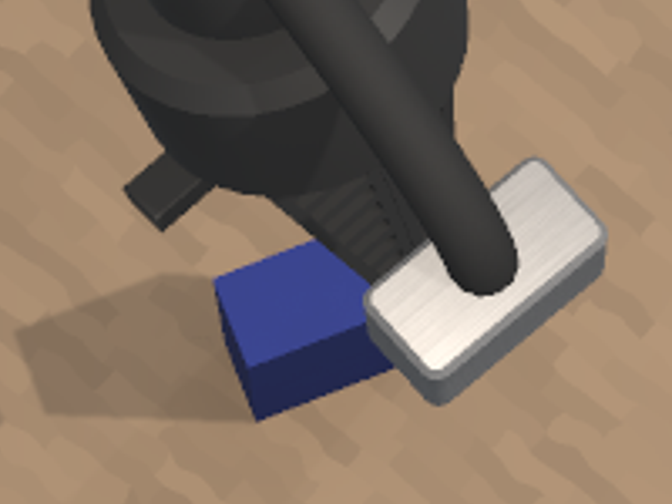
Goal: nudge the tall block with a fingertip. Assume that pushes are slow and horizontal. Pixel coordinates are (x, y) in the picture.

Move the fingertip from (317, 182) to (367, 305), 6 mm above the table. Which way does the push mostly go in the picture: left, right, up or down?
down

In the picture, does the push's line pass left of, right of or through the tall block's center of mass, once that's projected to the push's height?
Right of it

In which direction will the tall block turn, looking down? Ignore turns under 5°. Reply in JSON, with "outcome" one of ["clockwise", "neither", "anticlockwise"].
{"outcome": "clockwise"}
